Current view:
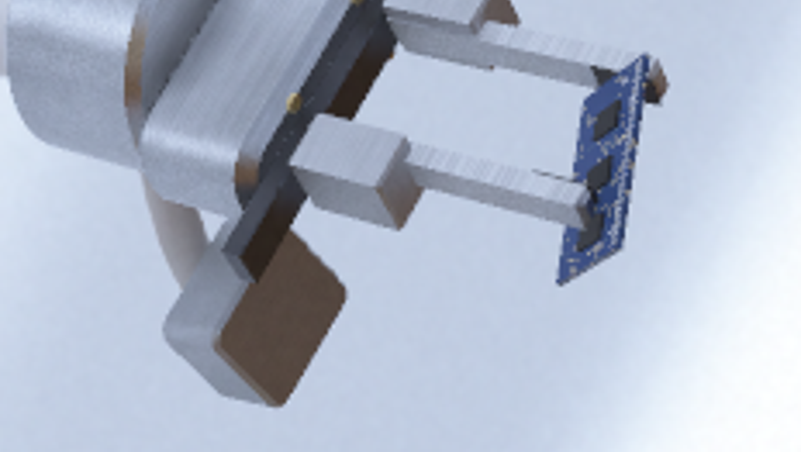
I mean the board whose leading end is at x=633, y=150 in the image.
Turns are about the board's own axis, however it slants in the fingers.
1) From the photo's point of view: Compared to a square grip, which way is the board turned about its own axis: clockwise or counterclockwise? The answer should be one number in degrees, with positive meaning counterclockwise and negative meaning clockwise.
20
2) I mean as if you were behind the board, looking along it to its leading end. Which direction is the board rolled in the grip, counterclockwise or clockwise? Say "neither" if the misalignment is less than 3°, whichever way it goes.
Clockwise
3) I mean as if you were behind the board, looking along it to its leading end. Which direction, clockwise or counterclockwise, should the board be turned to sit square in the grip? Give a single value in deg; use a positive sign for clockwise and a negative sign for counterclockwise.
-20
